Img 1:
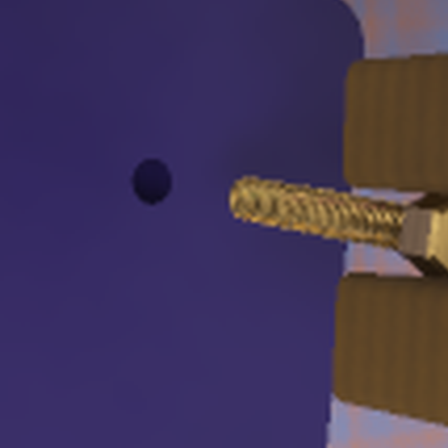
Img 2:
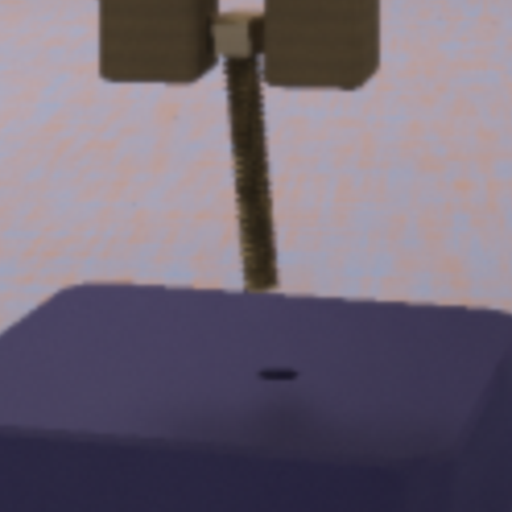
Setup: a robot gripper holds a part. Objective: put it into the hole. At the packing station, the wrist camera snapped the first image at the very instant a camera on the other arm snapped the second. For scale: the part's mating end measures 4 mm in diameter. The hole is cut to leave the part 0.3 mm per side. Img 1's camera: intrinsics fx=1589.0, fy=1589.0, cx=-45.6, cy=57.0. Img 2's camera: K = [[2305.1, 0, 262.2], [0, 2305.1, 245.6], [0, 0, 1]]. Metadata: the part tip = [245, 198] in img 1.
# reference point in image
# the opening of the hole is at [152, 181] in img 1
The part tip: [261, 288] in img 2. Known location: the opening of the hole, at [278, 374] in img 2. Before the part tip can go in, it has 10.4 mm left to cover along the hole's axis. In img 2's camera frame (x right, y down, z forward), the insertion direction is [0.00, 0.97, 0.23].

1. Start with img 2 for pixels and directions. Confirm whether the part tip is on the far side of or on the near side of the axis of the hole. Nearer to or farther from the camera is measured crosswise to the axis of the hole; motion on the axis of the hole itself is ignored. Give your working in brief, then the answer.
Img 2: tip at [261, 288], hole at [278, 374]
Img 1: tip at [245, 198], hole at [152, 181]
Let g be the gap along the axis, d the offset away from img 2's camera, and s the offset to the right in img 2
s ≈ -1.8 mm
In img 2 it looks 9.0 mm out along the axis: 0.96 g + 0.29 d = 9.0
In img 1 it looks 8.6 mm out along the axis: 0.51 g - 0.85 d - 0.12 s = 8.6
Solving: g = 10.5 mm, d = -3.6 mm
Final answer: Near side
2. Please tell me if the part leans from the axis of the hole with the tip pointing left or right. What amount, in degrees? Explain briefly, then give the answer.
Tip at [261, 288]
20 mm back along its center line: [245, 99]
If it were straight, that would be at [262, 98]
The difference has a component of 17.1 px left
At about 9.8 px/mm, that's 17.1 / 9.8 = 1.7 mm
Its back end leans asin(1.7 / 20) = 5° that way, so its tip points right
Final answer: 5° right
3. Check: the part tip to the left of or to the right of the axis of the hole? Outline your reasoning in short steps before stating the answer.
Tip at [261, 288], hole at [278, 374]
Gap along the axis ≈ 10.4 mm
Pushed straight in, it lands at [261, 384]
Its miss has a component of 16.9 px left
Scale that way ≈ 9.44 px/mm
Offset = 16.9 / 9.44 = 1.8 mm
Final answer: Left
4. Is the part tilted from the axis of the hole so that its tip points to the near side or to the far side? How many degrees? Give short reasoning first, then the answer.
If it were straight, the part would be seen about 75° from end-on
It's seen about 75° from end-on
Its back end leans 75 - 75 = 0°
Final answer: 0°
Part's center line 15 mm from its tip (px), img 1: [349, 217]
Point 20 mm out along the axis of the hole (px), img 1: [271, 185]
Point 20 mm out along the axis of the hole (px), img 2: [279, 191]
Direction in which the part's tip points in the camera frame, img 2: [0.08, 0.97, 0.25]
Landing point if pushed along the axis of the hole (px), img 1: [185, 195]
